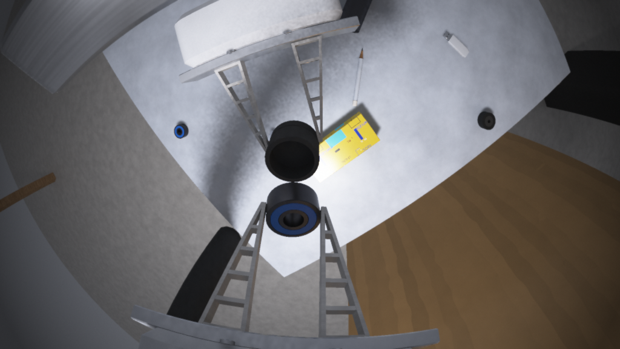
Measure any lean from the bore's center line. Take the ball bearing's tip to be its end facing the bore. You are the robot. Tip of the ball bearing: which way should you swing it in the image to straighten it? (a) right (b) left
a
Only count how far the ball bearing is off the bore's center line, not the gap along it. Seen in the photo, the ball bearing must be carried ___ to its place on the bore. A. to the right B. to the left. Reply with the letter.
B
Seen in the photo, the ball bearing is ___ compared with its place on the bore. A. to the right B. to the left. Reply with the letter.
A
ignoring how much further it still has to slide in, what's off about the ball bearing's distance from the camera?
it's too far
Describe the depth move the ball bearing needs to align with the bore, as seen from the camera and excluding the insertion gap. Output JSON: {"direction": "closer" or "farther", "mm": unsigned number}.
{"direction": "closer", "mm": 6.2}
